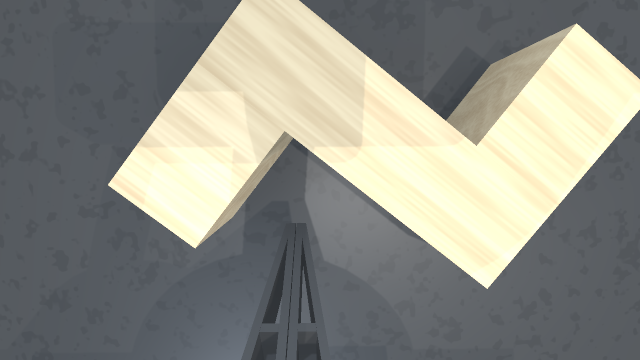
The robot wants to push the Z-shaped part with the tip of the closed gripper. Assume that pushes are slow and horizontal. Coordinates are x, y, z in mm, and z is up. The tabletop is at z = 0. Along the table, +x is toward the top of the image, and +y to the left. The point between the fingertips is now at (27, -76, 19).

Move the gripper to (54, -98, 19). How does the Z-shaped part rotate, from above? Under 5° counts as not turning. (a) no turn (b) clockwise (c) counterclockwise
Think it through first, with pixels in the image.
The push goes from (296, 236) to (376, 135).
In the image, it goes mostly up.
The center of mass is at (368, 140).
The push's line passes through the center of mass.
Pushing up, through the center of mass, slides it with almost no turn.
Answer: a
